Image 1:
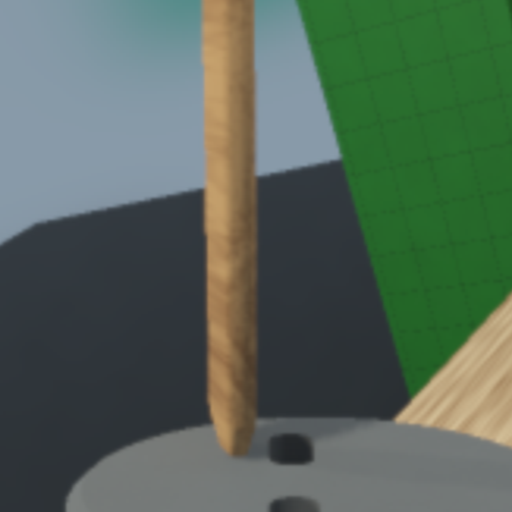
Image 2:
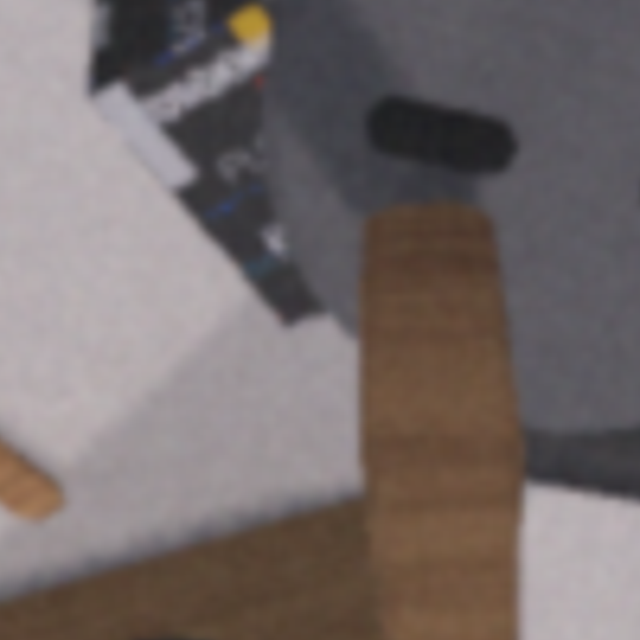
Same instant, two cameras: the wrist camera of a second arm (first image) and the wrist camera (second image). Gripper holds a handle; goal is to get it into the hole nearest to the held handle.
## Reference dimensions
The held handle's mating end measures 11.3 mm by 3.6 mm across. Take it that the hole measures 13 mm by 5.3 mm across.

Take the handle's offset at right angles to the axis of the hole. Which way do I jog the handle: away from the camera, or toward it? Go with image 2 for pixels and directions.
toward
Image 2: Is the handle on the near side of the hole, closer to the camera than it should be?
No
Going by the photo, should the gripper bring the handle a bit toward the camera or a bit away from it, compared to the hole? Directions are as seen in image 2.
A bit toward the camera, 6.7 mm.
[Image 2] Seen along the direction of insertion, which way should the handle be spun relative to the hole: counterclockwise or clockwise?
It should be spun clockwise.
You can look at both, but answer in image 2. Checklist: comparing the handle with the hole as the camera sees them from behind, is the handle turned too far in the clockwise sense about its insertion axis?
No
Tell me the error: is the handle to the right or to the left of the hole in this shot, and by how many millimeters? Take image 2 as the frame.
To the left, 1.7 millimeters
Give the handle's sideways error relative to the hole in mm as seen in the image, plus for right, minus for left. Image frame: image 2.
-1.7 mm
